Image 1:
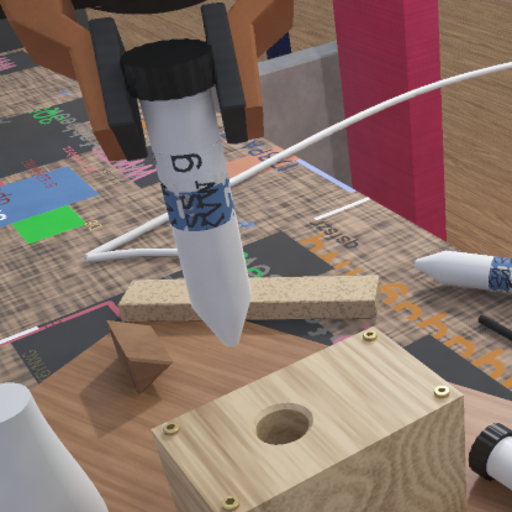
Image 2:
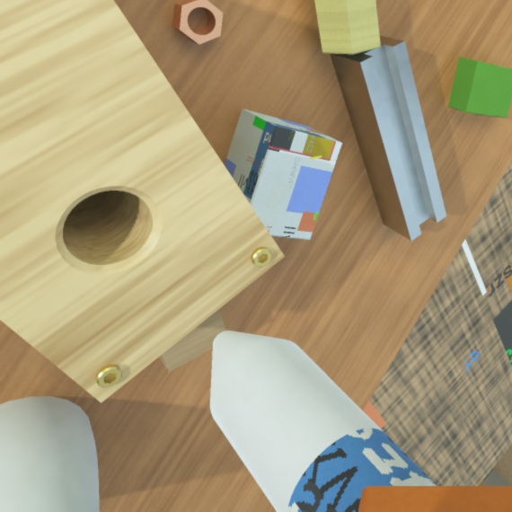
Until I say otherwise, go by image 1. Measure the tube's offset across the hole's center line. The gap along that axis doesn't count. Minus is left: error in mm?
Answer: -10.5 mm
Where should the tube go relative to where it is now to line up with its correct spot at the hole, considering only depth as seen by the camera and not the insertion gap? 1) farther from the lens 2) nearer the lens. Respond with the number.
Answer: 1
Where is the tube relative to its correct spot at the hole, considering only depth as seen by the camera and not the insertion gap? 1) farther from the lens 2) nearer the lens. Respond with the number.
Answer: 2
